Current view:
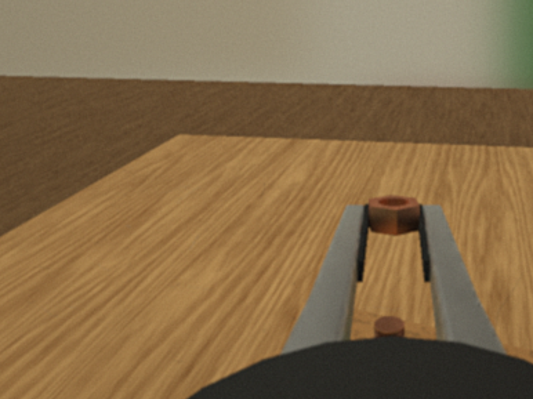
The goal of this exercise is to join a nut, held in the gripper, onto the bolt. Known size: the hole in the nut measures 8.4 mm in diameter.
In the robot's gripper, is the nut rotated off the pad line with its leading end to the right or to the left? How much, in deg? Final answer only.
0°

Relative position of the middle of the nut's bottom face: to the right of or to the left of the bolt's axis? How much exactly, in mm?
Right, 1.1 mm

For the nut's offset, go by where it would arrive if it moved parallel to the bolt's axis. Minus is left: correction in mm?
-1.1 mm

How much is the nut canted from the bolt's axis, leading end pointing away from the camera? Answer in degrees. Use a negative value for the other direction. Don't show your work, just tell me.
-5

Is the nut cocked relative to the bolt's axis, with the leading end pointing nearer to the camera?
Yes

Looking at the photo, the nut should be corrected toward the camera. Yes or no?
Yes

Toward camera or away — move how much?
12.4 mm toward the camera.

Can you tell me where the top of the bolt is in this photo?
x=389, y=323

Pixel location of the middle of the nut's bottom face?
x=393, y=227

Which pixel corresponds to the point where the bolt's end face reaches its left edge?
x=373, y=323

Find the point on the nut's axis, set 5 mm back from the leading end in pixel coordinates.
x=393, y=208

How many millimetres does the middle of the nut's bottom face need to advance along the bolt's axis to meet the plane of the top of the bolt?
19.5 mm

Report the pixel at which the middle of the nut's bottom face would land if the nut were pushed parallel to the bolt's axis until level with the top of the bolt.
x=393, y=298
